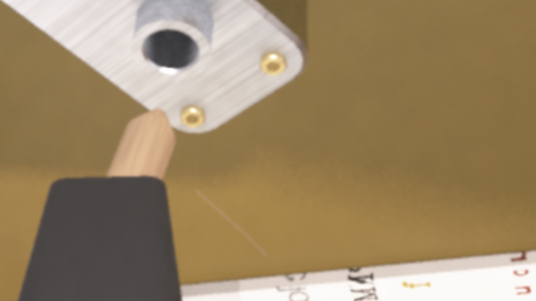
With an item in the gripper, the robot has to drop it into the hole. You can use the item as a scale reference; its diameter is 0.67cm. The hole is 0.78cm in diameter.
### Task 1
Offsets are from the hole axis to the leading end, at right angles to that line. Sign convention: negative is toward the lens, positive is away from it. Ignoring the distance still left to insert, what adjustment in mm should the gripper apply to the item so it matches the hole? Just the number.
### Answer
0.6
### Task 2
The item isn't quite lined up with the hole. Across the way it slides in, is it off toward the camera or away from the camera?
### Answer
toward
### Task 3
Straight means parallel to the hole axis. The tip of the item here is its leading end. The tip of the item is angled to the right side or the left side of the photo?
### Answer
It is angled to the right side.
